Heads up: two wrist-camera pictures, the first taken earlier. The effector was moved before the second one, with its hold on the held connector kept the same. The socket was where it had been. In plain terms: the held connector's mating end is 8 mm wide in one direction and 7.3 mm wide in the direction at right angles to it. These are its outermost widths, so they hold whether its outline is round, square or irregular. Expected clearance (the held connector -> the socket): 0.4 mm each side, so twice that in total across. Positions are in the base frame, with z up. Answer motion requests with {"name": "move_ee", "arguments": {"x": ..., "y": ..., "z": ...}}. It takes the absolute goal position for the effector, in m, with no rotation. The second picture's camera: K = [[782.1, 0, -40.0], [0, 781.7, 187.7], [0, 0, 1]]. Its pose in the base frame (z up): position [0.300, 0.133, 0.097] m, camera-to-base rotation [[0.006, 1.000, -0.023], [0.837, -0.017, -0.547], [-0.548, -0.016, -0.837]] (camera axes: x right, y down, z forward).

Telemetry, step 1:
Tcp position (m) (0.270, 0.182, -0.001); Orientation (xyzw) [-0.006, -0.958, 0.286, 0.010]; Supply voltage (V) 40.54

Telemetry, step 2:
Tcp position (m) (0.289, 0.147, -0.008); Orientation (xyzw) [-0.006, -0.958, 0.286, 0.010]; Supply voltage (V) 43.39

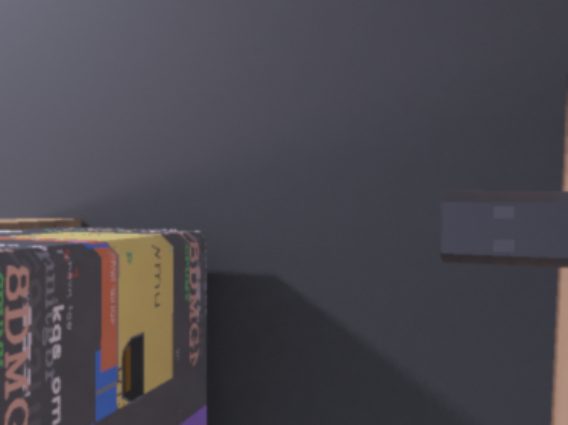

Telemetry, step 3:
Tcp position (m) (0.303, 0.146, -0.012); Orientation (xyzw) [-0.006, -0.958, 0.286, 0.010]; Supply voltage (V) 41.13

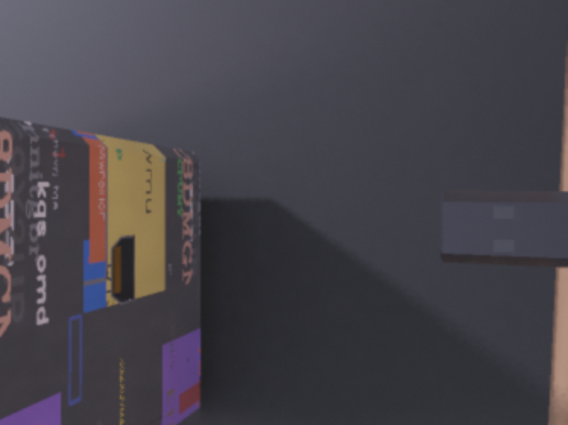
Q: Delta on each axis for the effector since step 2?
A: (0.014, -0.001, -0.004)

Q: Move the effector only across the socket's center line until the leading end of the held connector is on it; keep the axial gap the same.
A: {"name": "move_ee", "arguments": {"x": 0.310, "y": 0.146, "z": -0.011}}

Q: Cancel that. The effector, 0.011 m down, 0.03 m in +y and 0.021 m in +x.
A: {"name": "move_ee", "arguments": {"x": 0.324, "y": 0.176, "z": -0.023}}
